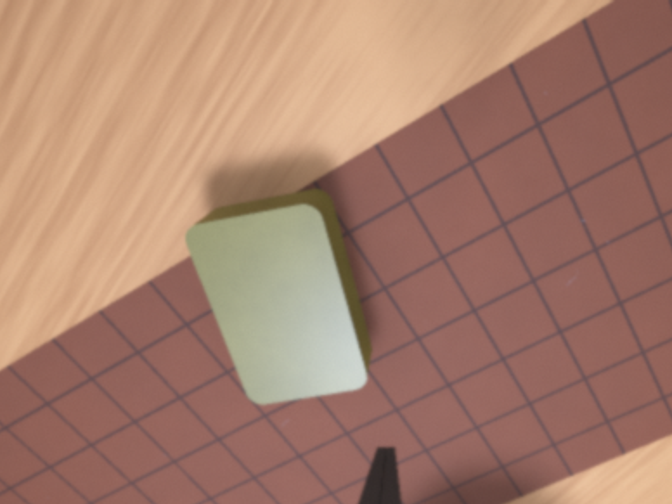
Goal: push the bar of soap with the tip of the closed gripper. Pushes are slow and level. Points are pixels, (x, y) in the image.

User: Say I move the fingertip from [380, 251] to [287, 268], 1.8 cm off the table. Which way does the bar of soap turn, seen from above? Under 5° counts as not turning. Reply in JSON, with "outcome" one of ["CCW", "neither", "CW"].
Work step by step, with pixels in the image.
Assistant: In the image, it goes mostly left.
The center of mass is at [288, 300]. Projected to the push's height, it's at [285, 306].
The push's line passes above the center of mass.
Pushing left, above the center of mass, turns it counterclockwise.
Answer: {"outcome": "CCW"}
